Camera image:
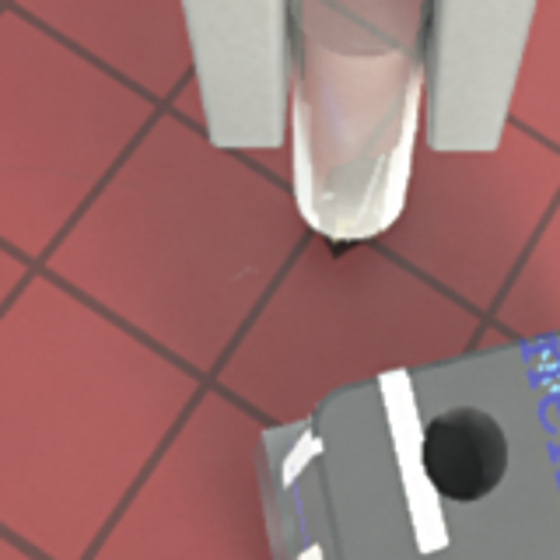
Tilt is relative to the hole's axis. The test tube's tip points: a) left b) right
b

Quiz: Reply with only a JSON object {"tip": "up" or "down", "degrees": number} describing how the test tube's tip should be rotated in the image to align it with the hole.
{"tip": "up", "degrees": 3}

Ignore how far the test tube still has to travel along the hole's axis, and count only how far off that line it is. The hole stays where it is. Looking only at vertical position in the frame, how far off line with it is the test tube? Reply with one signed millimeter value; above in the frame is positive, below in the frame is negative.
+13.1 mm

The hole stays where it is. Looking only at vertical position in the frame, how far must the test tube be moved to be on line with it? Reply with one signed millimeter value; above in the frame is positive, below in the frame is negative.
-13.1 mm

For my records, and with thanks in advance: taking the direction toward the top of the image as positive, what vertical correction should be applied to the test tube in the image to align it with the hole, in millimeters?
-13.1 mm

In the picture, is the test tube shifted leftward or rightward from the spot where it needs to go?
It's shifted leftward.

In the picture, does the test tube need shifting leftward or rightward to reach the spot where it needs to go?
It needs shifting rightward.

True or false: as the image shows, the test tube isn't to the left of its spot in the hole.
False
